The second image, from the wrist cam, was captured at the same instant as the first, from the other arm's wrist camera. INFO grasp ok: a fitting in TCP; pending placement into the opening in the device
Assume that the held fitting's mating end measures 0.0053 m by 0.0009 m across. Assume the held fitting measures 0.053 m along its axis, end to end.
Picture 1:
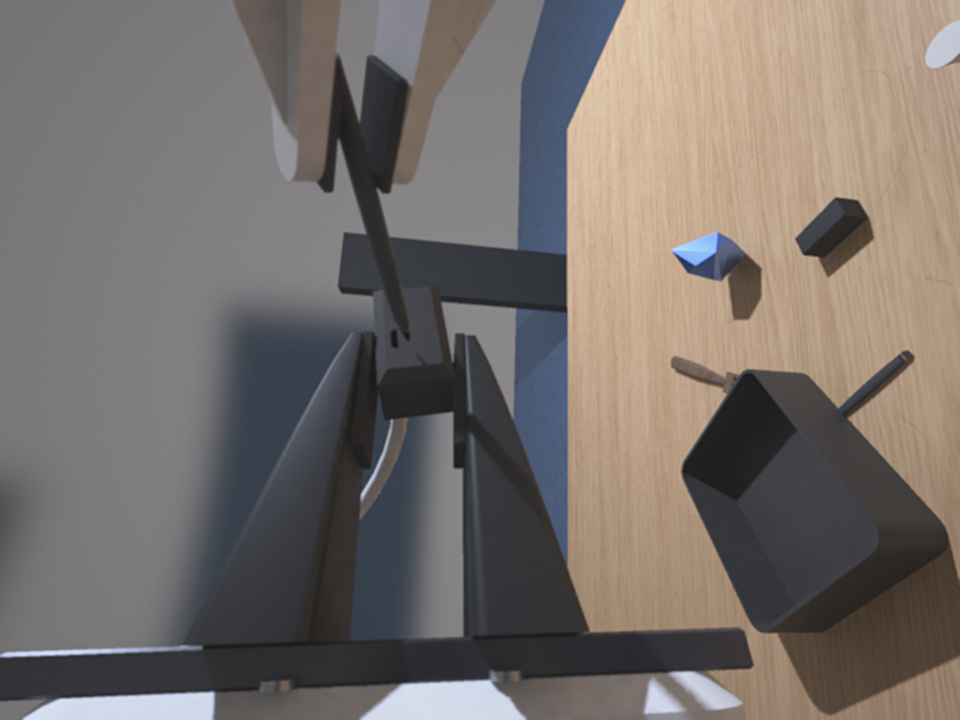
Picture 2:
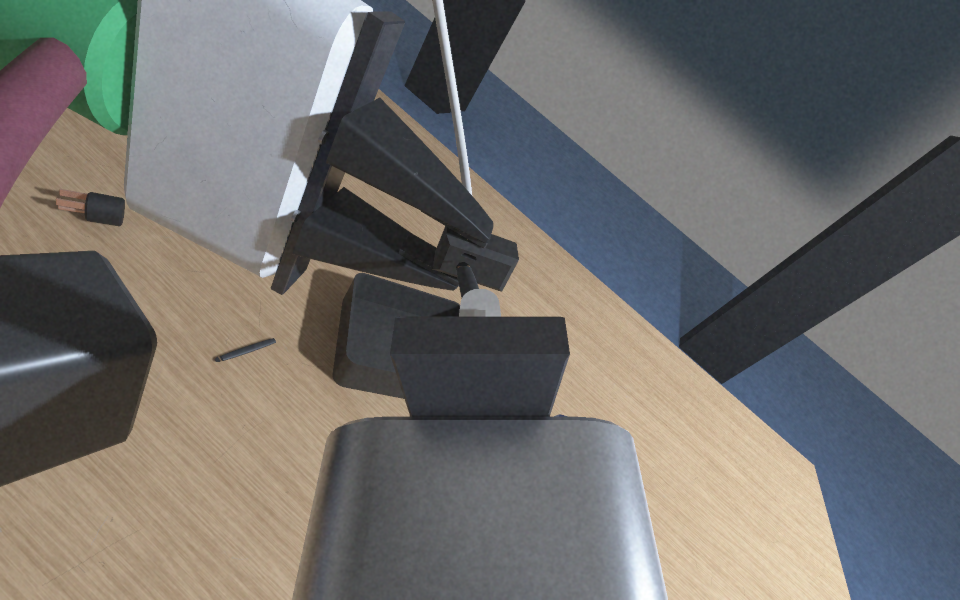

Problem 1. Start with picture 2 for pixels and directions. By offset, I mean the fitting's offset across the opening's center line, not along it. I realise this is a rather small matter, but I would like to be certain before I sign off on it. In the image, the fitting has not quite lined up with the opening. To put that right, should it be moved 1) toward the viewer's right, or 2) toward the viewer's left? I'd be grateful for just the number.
1

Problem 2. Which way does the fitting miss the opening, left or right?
left

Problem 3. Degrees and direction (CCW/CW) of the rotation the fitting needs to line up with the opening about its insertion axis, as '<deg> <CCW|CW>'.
21 CW

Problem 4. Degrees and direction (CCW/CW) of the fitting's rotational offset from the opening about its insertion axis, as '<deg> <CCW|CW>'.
21 CCW

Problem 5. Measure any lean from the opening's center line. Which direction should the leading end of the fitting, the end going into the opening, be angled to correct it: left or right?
right

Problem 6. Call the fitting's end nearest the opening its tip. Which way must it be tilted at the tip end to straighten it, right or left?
right

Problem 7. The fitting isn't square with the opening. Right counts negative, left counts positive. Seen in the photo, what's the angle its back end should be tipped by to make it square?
9°

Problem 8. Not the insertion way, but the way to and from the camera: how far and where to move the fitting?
1.8 mm closer to the camera

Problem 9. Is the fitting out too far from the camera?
Yes

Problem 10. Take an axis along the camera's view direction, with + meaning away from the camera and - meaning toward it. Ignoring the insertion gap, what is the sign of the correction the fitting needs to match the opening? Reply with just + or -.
-

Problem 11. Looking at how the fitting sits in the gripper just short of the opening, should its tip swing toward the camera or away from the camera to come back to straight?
Its tip should swing 5° toward the camera.

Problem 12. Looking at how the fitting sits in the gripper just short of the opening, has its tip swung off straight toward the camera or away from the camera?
Its tip has swung 5° away from the camera.
